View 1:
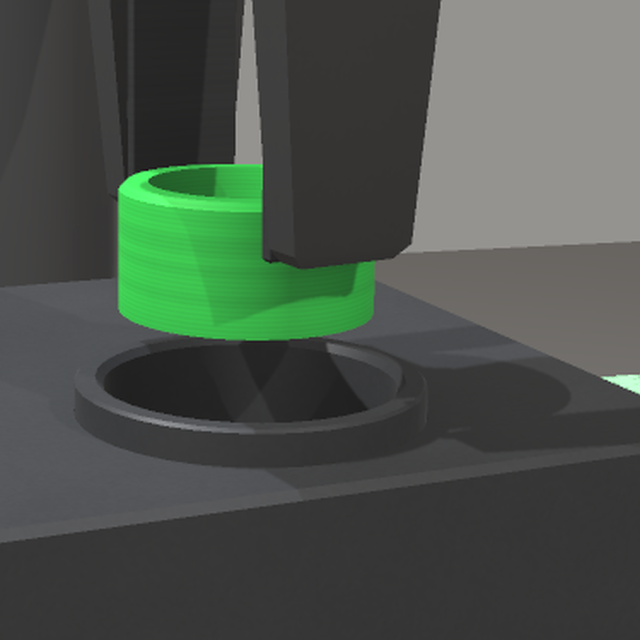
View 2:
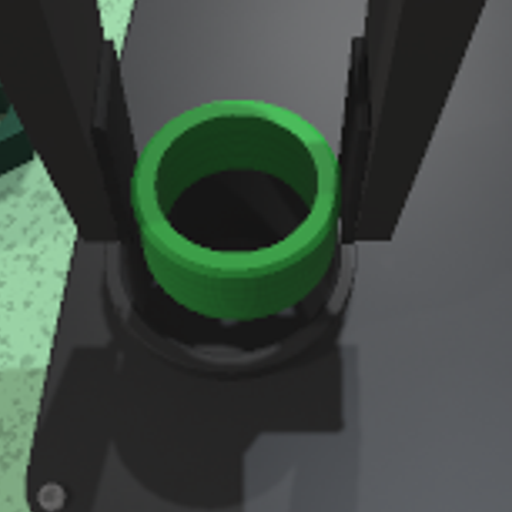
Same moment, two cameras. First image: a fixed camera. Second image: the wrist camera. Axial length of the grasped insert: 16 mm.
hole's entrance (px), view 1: (249, 375)
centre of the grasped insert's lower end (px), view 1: (245, 307)
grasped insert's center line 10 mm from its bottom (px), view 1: (246, 227)
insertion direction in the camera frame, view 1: [0.00, 0.99, 0.13]
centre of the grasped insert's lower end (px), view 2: (238, 231)
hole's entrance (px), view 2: (229, 252)
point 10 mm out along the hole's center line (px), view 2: (227, 223)
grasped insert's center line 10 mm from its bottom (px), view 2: (237, 200)
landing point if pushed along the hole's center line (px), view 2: (240, 254)
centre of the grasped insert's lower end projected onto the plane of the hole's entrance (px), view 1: (244, 371)
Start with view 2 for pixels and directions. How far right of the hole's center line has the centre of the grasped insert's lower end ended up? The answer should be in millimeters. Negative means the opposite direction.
2
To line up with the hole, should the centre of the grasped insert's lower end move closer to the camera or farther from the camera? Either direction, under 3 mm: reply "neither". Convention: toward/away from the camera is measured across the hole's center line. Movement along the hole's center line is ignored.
neither
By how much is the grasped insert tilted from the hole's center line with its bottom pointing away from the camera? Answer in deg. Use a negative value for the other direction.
0.3
